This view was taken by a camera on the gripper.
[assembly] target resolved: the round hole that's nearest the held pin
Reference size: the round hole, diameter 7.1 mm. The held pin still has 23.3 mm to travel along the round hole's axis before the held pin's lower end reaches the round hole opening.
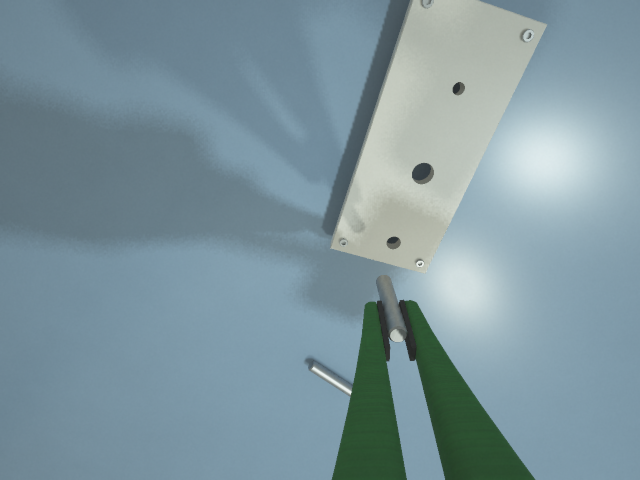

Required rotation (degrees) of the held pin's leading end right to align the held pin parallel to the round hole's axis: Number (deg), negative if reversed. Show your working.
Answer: Leading end at (383, 280)
30 mm back along its center line: (393, 318)
If it were straight, that would be at (392, 323)
The difference has a component of 2.4 px right
At about 2.69 px/mm, that's 2.4 / 2.69 = 0.9 mm
Its rear end leans asin(0.9 / 30) = 2° that way, so its leading end points left
So: 2
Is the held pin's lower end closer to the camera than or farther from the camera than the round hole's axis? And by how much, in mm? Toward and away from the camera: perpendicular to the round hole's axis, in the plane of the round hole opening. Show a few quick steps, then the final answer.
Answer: Leading end at (383, 280), round hole at (393, 243)
Gap along the axis ≈ 23.3 mm
Pushed straight in, it lands at (378, 256)
Its miss has a component of 9.1 px farther from the camera
Scale that way ≈ 1.75 px/mm
Offset = 9.1 / 1.75 = 5.2 mm
So: 5.2 mm farther
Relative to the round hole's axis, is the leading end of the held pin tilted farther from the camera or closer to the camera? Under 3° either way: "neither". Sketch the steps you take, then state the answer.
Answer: Leading end at (383, 280)
30 mm back along its center line: (393, 318)
If it were straight, that would be at (392, 323)
The difference has a component of 4.8 px closer to the camera
At about 2.12 px/mm, that's 4.8 / 2.12 = 2.3 mm
Its rear end leans asin(2.3 / 30) = 4° that way, so its leading end points farther from the camera
So: Farther
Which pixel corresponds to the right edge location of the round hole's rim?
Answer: (400, 241)
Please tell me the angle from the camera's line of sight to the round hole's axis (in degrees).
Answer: 28
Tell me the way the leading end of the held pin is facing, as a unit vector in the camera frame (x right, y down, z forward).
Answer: [0.03, -0.39, 0.92]
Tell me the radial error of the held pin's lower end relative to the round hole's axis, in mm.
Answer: 10.5
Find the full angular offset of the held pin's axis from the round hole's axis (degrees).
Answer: 5
